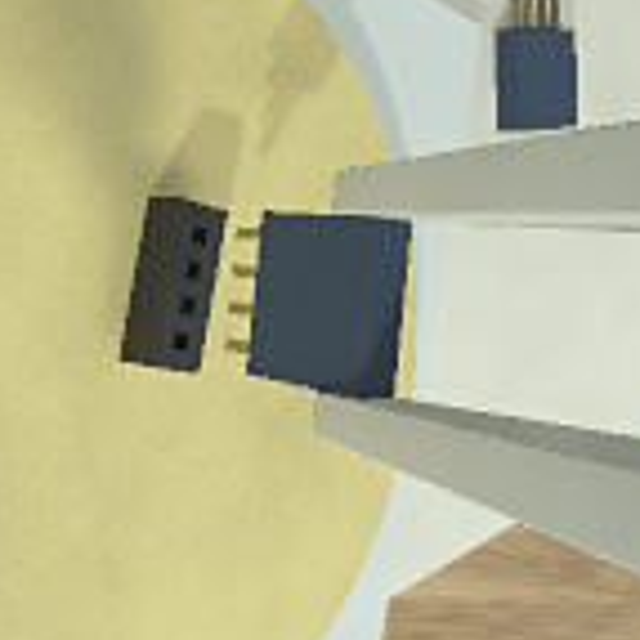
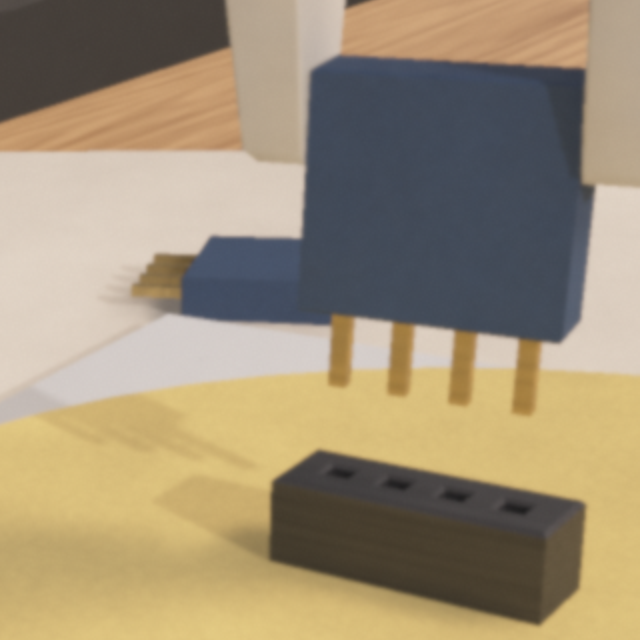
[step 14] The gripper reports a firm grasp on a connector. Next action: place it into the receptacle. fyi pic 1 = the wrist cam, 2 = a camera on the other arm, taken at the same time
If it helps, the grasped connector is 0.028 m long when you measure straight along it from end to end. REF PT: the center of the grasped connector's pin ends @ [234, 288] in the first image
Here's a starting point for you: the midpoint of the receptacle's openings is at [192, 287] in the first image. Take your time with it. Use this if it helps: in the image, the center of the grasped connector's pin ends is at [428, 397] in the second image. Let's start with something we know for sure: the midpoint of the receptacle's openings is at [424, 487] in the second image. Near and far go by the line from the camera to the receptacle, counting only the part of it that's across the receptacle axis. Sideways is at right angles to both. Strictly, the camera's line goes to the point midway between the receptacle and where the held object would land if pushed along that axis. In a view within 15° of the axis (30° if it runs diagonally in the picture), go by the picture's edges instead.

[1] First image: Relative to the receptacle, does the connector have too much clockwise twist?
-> No.
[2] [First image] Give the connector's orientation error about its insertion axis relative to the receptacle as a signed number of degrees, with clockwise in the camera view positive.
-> -7.0°
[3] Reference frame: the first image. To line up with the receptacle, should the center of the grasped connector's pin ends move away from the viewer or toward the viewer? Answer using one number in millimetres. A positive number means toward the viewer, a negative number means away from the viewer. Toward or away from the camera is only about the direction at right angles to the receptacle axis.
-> 1
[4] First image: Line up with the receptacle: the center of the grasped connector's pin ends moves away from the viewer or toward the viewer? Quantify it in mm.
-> Toward, 1 mm
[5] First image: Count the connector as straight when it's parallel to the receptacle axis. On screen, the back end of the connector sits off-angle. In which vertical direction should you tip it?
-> Up
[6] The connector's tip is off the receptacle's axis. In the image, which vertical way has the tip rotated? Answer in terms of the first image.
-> Up
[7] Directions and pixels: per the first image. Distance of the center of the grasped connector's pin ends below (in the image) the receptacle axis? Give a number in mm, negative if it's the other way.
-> 0
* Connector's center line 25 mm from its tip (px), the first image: [367, 307]
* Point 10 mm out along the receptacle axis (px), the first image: [237, 292]
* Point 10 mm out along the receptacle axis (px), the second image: [429, 379]
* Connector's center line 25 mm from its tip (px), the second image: [452, 109]
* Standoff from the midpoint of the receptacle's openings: 8 mm
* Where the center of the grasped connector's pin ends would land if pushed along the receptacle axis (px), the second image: [424, 482]
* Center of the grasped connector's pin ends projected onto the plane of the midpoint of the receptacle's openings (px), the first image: [199, 285]
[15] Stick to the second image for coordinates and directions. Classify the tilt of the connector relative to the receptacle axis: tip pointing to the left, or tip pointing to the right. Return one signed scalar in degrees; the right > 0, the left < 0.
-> -1.5
